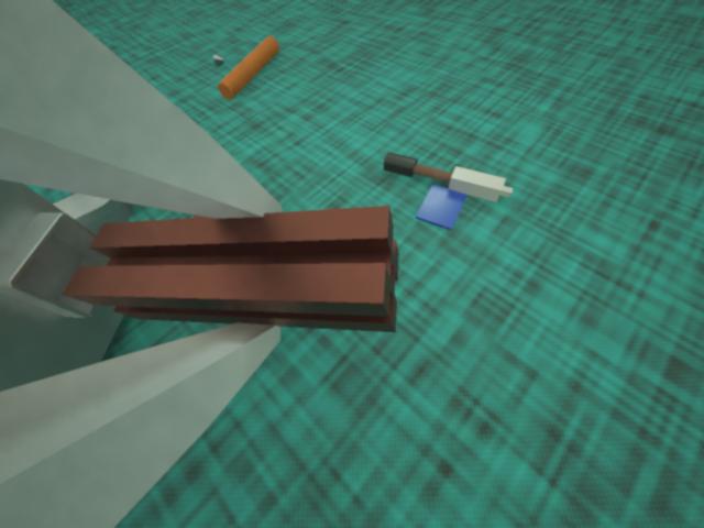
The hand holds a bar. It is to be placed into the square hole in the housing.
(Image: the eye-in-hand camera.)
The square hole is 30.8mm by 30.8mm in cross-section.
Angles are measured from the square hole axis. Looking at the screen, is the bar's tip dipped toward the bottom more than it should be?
Yes
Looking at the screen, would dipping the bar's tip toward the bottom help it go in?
No
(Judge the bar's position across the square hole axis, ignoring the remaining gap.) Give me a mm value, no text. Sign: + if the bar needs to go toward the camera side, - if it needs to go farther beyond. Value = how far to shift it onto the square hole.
-2
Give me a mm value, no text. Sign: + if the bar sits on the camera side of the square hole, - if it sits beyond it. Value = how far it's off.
2
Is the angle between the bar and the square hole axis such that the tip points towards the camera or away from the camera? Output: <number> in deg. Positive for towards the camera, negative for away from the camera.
-9
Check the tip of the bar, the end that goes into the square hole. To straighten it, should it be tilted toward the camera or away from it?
Toward the camera
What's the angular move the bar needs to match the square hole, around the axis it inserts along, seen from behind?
4 degrees clockwise
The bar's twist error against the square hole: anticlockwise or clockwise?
The twist error is anticlockwise.
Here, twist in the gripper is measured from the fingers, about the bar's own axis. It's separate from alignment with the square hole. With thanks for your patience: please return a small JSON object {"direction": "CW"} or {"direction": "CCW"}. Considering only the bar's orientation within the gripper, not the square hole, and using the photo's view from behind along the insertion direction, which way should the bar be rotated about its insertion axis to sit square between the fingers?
{"direction": "CCW"}
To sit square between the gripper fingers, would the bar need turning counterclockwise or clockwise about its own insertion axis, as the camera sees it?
Counterclockwise
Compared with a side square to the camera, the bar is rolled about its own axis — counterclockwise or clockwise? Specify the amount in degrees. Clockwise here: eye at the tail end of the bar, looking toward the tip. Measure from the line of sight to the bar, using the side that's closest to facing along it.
Clockwise, 25°
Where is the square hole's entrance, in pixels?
[77, 267]
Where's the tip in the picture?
[121, 273]
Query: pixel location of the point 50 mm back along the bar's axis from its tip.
[223, 273]
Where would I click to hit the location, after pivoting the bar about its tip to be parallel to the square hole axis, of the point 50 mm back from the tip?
[235, 277]
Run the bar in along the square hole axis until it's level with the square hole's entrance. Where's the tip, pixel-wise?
[71, 272]
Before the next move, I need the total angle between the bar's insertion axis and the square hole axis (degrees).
9°
